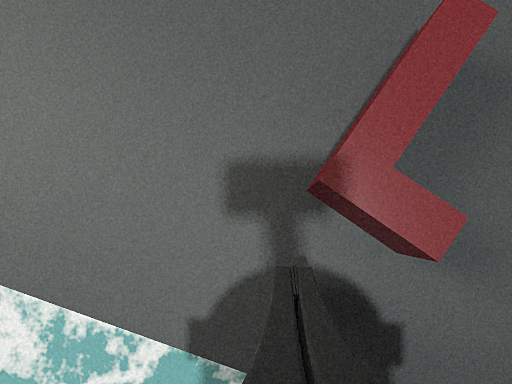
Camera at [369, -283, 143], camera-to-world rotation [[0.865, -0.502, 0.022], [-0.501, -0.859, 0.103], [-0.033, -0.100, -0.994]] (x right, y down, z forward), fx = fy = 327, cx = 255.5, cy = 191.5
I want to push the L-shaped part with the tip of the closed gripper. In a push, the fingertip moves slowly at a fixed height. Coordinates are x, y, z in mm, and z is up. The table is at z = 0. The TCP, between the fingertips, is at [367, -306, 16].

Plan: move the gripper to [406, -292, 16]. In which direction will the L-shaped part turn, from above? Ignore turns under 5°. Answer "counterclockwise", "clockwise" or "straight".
straight

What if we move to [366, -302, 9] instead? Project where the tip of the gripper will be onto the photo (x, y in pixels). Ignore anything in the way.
[285, 271]

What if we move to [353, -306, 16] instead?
[261, 299]
